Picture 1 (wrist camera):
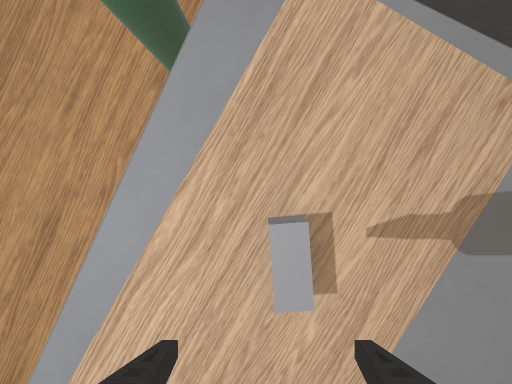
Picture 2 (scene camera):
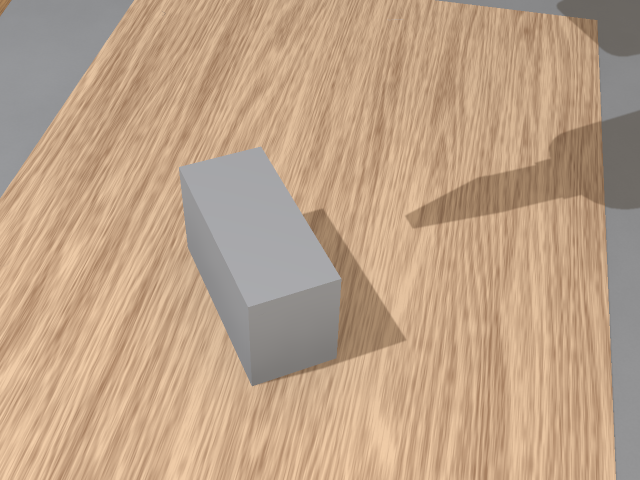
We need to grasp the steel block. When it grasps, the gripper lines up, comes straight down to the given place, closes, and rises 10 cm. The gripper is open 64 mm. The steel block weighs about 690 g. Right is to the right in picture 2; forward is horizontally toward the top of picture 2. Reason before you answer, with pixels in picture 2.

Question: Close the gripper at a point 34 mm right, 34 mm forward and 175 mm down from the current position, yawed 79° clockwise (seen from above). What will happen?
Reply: Open fingertips: [249, 153] and [331, 251]
Their height above the table: 15 mm
Way in: clear.
Between the pads: nothing. They close 5 mm to the side of it.
Answer: The fingers miss it, and close on air.
